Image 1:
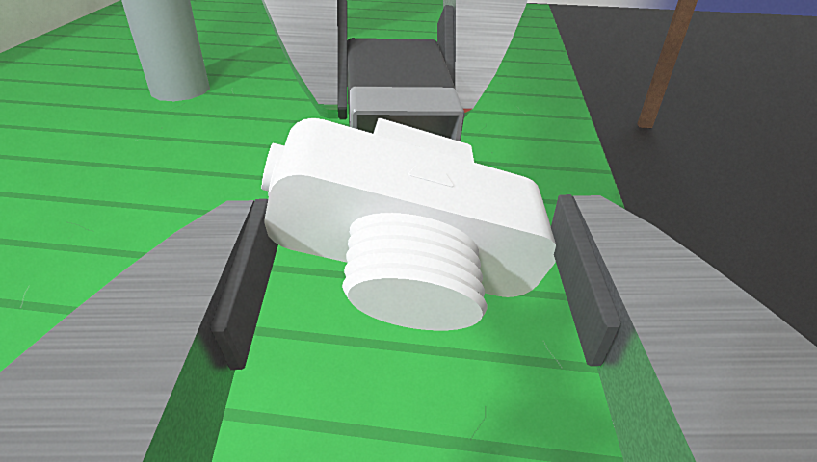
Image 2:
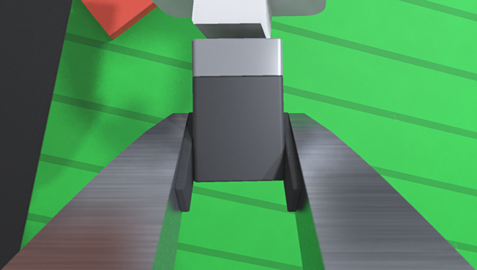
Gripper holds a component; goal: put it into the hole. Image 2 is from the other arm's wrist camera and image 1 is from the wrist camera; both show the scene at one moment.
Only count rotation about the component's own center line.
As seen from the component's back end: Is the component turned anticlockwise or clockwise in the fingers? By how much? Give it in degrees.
Clockwise, 20°

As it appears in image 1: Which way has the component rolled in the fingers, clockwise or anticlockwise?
Clockwise

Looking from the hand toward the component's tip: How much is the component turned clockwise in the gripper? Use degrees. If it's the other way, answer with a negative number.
20

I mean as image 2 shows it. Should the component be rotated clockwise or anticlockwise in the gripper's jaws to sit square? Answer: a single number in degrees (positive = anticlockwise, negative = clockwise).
-20

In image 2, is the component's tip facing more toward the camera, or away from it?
Toward
